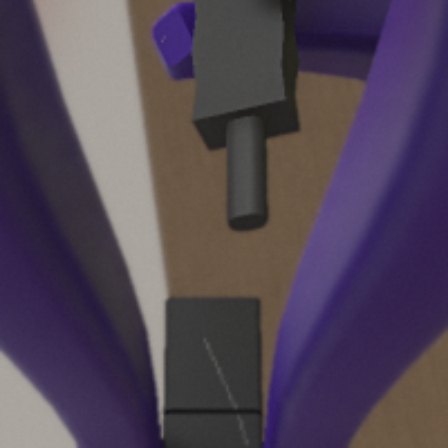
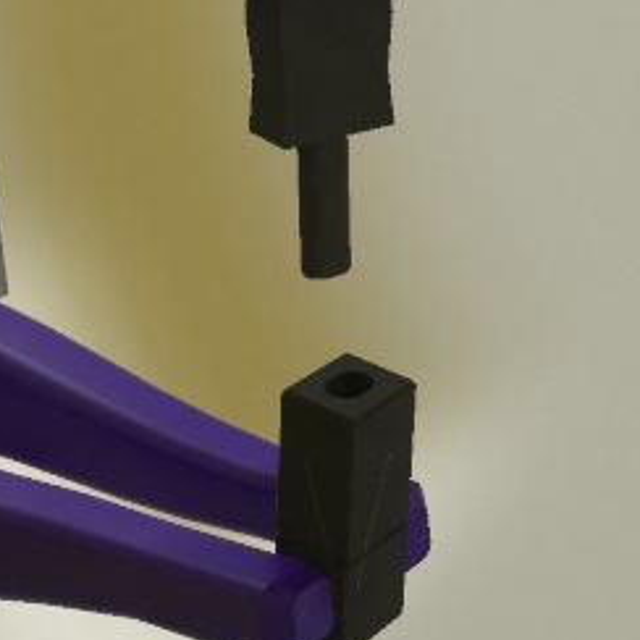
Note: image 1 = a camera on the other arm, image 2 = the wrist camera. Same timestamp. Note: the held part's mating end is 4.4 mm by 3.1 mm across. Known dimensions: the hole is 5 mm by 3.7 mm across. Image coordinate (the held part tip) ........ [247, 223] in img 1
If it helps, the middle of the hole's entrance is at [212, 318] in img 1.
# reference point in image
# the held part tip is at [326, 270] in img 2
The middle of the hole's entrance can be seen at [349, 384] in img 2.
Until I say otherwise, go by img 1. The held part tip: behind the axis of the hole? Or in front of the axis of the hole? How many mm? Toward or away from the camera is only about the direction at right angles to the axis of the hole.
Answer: in front, 0.3 mm
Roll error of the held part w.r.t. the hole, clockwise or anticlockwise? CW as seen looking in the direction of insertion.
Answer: clockwise
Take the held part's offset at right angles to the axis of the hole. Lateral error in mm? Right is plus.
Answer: 3.6 mm
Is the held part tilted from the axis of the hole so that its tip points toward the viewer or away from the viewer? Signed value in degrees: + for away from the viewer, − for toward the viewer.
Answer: 5
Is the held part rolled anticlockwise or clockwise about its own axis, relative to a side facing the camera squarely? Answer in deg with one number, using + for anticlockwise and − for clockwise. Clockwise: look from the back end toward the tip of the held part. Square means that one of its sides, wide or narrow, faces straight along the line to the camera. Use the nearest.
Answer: -18
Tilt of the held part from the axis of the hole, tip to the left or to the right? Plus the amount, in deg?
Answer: 0°
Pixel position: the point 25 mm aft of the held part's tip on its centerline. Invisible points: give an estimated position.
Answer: [245, 36]
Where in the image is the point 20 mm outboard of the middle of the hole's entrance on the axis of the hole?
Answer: [212, 167]
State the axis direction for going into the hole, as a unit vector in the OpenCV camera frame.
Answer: [0.00, 0.86, -0.51]
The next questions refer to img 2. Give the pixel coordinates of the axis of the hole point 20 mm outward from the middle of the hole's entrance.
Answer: [360, 170]
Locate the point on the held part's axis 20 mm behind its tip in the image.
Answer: [319, 40]
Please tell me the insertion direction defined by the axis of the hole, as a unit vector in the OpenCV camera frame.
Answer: [-0.04, 0.96, 0.27]
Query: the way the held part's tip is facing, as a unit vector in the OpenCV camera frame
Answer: [0.02, 0.98, 0.21]
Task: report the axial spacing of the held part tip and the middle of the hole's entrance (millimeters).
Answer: 12.0 mm
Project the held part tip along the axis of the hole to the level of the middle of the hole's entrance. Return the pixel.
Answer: [320, 399]
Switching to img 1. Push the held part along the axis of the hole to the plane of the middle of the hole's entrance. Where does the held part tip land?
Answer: [248, 316]
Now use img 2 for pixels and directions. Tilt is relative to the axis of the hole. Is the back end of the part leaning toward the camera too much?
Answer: No
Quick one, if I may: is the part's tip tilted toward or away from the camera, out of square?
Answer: Toward
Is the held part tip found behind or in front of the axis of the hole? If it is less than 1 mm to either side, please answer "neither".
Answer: in front
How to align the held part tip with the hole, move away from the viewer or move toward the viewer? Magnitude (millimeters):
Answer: away, 2.7 mm
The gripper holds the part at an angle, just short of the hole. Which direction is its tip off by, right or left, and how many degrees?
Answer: Right, 4 degrees
